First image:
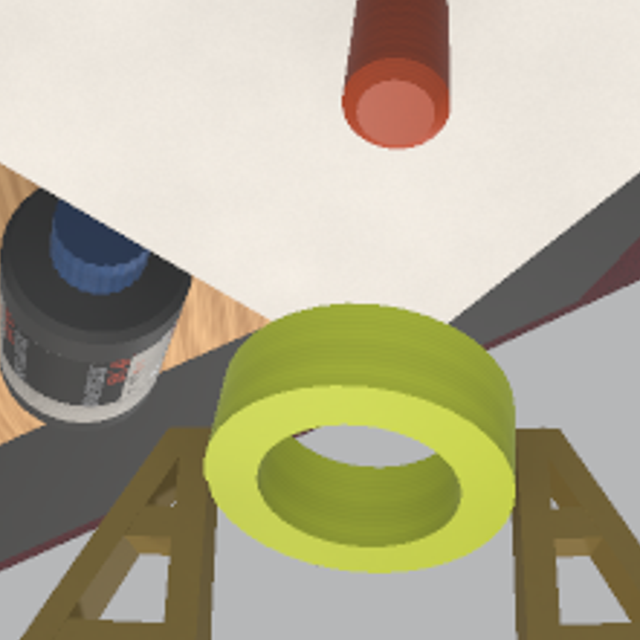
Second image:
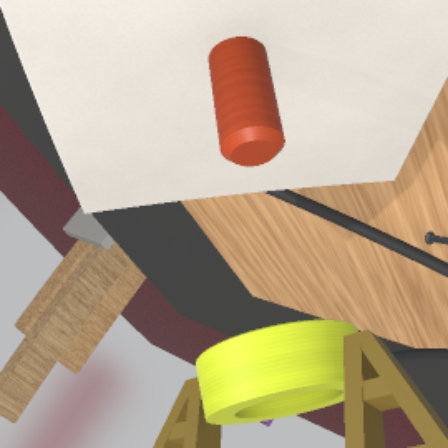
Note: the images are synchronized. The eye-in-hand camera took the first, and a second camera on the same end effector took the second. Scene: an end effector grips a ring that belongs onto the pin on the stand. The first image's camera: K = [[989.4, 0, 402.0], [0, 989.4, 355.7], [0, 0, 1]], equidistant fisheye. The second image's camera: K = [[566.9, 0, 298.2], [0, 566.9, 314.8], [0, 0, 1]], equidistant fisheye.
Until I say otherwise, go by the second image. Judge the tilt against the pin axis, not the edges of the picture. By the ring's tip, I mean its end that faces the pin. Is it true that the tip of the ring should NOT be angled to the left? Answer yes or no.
yes

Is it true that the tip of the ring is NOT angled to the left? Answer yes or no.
no

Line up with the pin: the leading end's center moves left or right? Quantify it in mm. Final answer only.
Right, 1.9 mm

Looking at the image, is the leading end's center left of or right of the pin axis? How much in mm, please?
Left, 1.9 mm

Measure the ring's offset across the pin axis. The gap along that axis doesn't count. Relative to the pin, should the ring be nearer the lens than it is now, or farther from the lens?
Farther

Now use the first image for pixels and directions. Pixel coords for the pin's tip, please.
[395, 113]

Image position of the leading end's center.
[368, 408]

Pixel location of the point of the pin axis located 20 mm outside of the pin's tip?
[389, 213]

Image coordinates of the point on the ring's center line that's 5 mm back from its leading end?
[363, 448]

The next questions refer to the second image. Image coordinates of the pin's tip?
[254, 153]

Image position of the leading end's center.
[276, 348]

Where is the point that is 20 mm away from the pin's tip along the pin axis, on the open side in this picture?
[268, 239]

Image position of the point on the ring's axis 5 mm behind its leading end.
[283, 376]

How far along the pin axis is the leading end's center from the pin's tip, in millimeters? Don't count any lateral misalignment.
42.7 mm

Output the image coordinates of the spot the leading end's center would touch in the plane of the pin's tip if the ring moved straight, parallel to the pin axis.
[242, 140]

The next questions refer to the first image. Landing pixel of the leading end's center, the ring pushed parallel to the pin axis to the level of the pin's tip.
[386, 150]

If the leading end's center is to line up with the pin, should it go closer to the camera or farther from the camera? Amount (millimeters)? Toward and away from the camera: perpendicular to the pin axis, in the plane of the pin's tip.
Closer, 5.7 mm

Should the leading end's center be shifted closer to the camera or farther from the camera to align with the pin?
Closer
